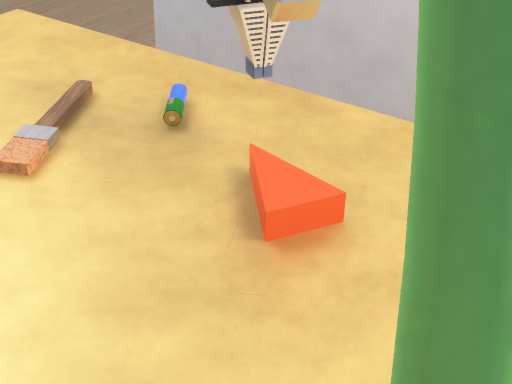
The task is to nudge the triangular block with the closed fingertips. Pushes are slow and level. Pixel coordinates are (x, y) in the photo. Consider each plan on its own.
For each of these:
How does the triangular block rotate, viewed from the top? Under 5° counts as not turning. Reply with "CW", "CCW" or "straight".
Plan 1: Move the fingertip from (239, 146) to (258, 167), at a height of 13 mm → straight
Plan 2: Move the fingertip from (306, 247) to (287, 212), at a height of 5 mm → straight
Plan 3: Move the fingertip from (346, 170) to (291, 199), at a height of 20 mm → CW
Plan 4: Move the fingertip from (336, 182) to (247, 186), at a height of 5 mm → CCW
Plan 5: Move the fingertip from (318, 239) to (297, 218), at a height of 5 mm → straight
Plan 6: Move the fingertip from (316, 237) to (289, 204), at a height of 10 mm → straight
